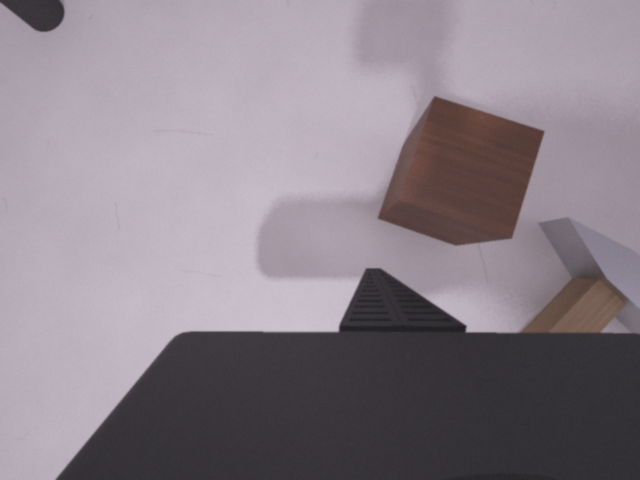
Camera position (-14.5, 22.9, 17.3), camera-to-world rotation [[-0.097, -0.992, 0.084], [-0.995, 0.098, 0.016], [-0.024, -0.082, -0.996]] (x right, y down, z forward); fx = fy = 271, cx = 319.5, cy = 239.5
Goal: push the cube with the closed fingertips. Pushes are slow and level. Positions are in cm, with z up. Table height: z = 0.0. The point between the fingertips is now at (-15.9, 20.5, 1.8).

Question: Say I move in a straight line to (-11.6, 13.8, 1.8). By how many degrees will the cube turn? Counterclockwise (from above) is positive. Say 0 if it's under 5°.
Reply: 42
